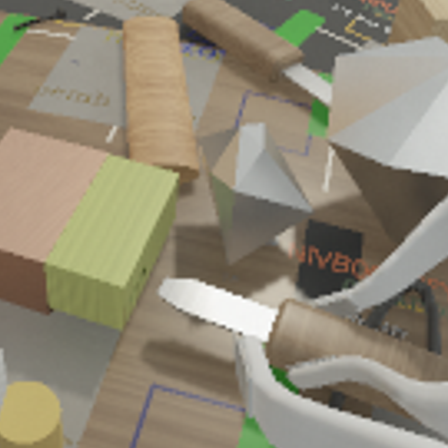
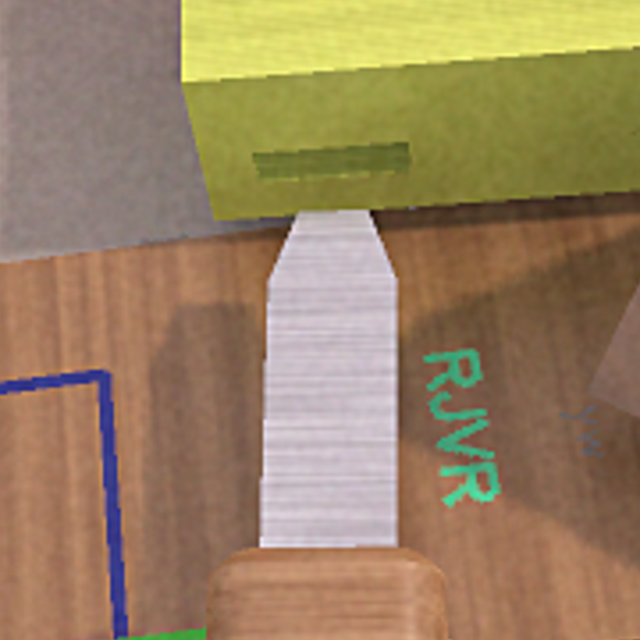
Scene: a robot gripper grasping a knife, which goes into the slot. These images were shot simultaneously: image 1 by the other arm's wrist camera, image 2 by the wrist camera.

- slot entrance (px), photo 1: (138, 283)
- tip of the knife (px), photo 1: (161, 286)
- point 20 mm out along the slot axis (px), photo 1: (198, 302)
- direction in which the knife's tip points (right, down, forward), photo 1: [-0.91, -0.35, 0.22]
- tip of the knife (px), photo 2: (333, 213)
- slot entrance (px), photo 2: (332, 163)
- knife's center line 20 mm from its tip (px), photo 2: (330, 399)
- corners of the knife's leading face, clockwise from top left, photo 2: (298, 211), (368, 209), (368, 214), (299, 216)
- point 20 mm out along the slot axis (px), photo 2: (340, 338)
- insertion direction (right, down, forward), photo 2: [-0.04, -0.94, 0.33]
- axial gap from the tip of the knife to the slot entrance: 7.6 mm
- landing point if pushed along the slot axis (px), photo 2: (330, 147)
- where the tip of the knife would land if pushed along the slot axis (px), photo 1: (138, 279)

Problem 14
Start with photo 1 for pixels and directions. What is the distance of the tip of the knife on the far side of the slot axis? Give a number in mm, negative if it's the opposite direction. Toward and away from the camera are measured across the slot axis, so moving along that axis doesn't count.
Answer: -2.0

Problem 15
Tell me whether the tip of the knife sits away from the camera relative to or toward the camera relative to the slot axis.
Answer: toward

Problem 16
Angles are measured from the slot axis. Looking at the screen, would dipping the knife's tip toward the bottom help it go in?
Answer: Yes

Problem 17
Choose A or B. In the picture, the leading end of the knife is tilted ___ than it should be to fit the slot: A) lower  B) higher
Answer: B

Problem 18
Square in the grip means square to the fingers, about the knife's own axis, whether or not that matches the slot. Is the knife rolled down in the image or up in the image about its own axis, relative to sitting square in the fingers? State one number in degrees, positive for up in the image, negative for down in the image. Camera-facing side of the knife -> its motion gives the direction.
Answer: 0

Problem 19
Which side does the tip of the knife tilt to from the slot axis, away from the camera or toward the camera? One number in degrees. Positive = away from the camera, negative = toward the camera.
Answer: 1

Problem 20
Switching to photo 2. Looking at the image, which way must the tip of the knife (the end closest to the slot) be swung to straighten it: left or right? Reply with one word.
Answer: left

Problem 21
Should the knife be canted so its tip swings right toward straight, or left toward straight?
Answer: Left
